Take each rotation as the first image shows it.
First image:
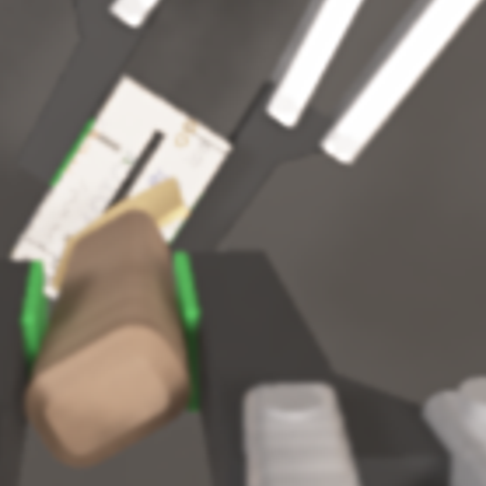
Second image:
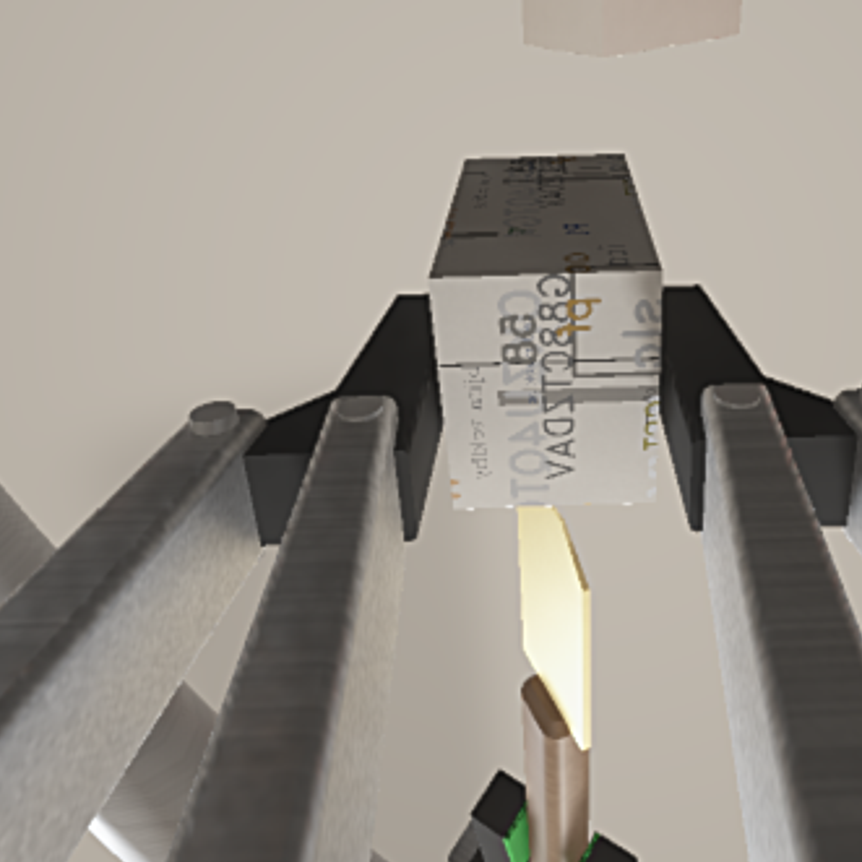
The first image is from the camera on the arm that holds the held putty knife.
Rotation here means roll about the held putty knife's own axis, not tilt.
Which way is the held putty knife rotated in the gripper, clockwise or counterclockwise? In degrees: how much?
Counterclockwise, 29 degrees

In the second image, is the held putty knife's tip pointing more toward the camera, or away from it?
Toward

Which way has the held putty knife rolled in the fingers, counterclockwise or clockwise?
Counterclockwise
